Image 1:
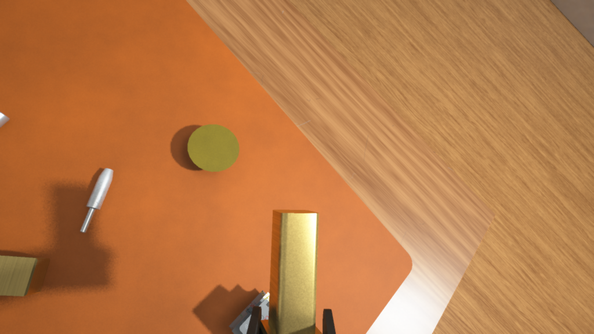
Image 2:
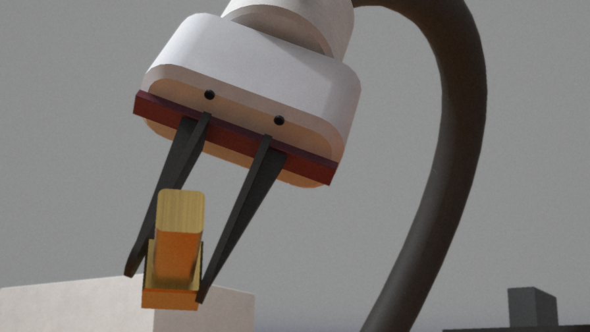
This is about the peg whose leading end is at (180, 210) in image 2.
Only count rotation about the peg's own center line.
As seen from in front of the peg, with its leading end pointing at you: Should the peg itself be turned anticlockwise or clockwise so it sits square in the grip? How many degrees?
18.4° clockwise
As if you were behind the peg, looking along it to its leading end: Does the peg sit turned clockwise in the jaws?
Yes
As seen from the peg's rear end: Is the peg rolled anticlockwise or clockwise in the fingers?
Clockwise
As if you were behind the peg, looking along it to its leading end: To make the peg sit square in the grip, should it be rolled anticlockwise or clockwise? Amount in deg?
18.4° anticlockwise
